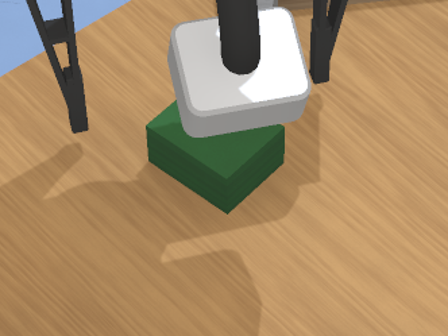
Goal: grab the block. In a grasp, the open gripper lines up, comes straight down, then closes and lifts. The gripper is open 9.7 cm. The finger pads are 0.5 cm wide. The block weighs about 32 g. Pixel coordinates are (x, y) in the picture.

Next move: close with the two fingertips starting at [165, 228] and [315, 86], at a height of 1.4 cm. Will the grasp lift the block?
Yes.
